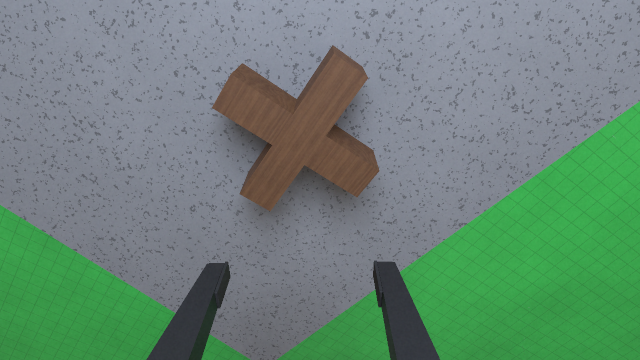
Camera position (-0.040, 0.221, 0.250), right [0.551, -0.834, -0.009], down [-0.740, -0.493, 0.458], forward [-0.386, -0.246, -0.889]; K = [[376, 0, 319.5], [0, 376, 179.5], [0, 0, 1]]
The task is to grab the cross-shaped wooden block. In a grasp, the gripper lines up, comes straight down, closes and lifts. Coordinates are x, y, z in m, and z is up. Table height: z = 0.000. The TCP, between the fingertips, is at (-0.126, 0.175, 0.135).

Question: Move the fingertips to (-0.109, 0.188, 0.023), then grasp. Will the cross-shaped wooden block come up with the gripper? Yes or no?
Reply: No

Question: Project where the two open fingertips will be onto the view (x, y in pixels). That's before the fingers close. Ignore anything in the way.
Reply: (262, 123) and (351, 122)

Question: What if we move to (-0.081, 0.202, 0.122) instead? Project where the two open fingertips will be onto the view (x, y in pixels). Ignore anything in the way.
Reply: (228, 128) and (384, 126)

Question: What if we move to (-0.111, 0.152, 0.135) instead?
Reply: (297, 269) and (441, 268)

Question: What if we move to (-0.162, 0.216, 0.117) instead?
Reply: (117, 253) and (243, 252)

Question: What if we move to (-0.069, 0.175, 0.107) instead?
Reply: (311, 127) and (452, 126)
